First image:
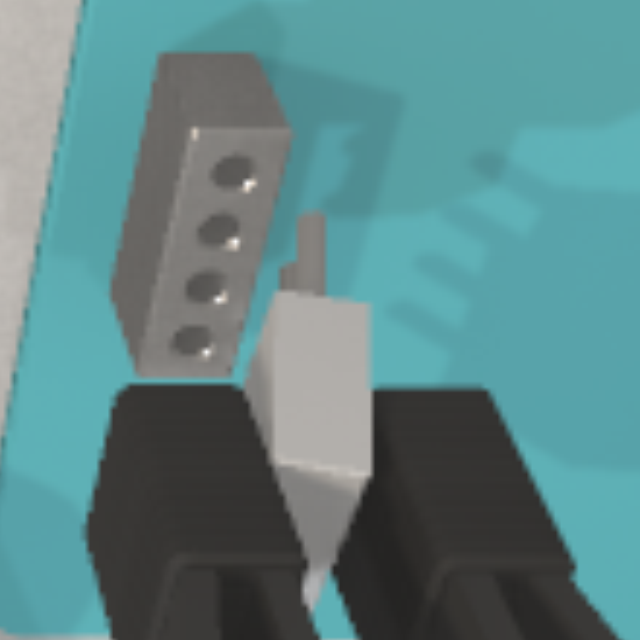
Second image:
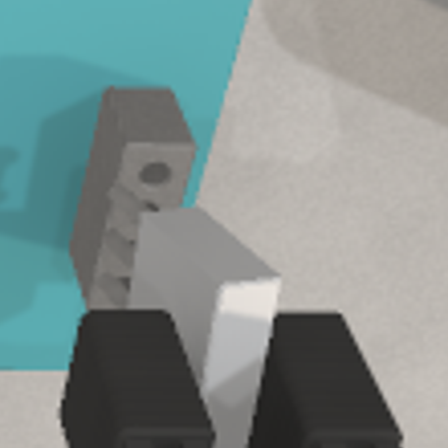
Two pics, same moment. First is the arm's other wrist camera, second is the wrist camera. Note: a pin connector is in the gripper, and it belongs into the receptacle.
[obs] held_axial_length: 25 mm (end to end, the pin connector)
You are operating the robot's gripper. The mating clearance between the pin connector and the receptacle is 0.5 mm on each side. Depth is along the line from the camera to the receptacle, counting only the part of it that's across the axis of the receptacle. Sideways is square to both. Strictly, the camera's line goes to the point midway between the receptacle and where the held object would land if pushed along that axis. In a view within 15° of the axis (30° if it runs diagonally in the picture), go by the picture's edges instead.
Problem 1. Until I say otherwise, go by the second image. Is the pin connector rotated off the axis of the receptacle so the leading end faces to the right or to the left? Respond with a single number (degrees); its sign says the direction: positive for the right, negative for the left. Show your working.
Leading end at (107, 258)
20 mm back along its center line: (203, 355)
If it were straight, that would be at (150, 389)
The difference has a component of 61.0 px to the right
At about 10.97 px/mm, that's 61.0 / 10.97 = 5.6 mm
Its rear end leans asin(5.6 / 20) = 16° that way, so its leading end points to the left
Answer: -16
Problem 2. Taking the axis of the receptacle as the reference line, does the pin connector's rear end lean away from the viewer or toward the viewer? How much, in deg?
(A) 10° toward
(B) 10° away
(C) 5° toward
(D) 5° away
C
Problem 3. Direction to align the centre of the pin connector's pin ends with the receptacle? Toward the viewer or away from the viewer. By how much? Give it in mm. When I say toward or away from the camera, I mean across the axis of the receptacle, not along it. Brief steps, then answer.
The second image: leading end at (107, 258), receptacle at (140, 233)
The first image: leading end at (286, 295), receptacle at (213, 261)
Let g be the gap along the axis, d the offset away from the second image's camera, and s the offset to the right in the second image
s ≈ -3.9 mm
In the second image it looks 1.4 mm out along the axis: 0.65 g + 0.76 d + 0.01 s = 1.4
In the first image it looks 4.2 mm out along the axis: 0.62 g - 0.78 d - 0.04 s = 4.2
Solving: g = 4.3 mm, d = -1.8 mm
Answer: Away, 1.8 mm
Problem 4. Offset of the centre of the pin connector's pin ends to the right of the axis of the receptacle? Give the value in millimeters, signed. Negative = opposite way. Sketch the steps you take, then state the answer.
Leading end at (107, 258), receptacle at (140, 233)
Gap along the axis ≈ 4.3 mm
Pushed straight in, it lands at (99, 233)
Its miss has a component of 38.4 px to the left
Scale that way ≈ 9.73 px/mm
Offset = 38.4 / 9.73 = 3.9 mm
Answer: -3.9
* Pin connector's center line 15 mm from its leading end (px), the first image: (283, 450)
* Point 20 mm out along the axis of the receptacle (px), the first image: (281, 431)
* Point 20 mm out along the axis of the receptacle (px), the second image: (185, 359)
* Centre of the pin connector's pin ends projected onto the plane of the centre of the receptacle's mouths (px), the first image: (271, 261)
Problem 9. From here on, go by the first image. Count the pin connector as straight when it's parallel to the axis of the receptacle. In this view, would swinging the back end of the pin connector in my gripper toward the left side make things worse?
Yes
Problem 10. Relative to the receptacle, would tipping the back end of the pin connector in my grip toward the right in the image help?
Yes
